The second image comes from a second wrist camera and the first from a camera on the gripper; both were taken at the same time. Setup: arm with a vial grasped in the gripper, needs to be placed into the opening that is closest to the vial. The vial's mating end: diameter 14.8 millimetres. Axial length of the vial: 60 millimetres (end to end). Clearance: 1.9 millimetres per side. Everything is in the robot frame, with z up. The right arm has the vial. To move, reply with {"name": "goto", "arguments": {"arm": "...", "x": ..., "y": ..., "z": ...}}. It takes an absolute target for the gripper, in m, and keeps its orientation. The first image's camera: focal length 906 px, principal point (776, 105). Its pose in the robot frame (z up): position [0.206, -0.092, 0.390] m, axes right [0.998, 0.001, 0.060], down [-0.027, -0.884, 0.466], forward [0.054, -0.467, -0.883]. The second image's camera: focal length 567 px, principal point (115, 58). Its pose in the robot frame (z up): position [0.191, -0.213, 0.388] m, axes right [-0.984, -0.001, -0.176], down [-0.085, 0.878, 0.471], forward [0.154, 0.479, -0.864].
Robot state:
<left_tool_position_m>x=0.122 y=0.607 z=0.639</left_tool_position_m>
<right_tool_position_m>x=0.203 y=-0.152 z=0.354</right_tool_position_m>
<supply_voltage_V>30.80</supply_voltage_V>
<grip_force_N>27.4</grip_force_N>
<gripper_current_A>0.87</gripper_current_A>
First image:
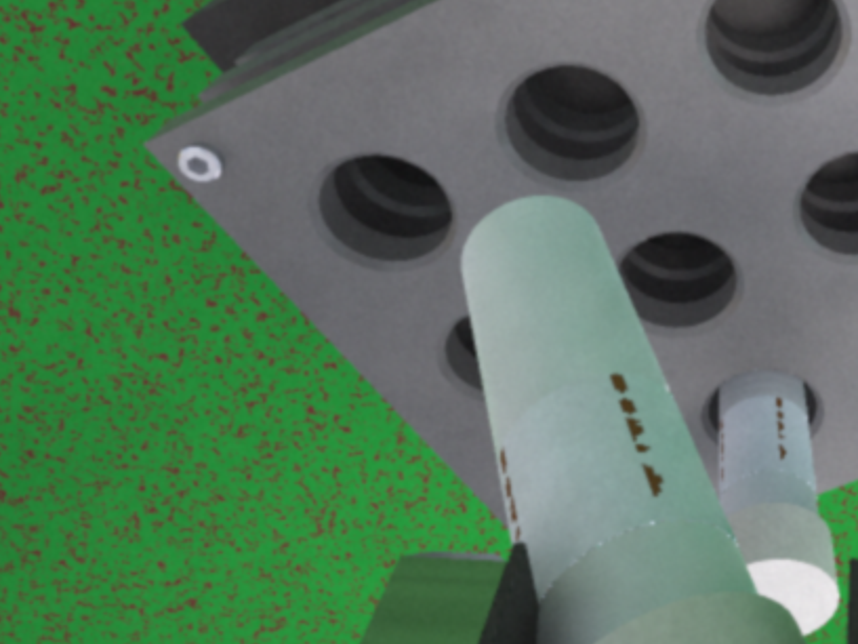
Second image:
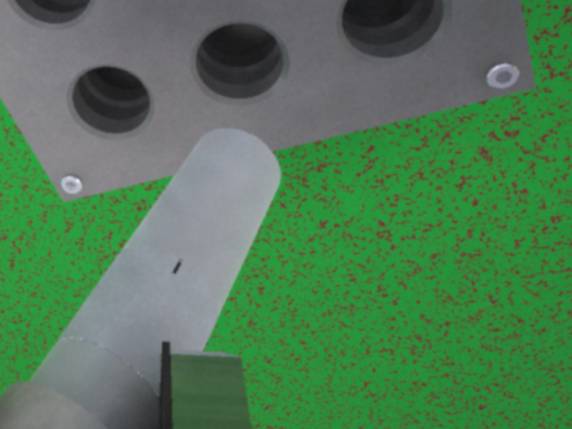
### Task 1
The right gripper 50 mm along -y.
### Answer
{"name": "goto", "arguments": {"arm": "right", "x": 0.203, "y": -0.202, "z": 0.354}}
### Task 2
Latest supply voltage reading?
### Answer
30.80 V
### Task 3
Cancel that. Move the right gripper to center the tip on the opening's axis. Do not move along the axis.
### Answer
{"name": "goto", "arguments": {"arm": "right", "x": 0.203, "y": -0.154, "z": 0.354}}
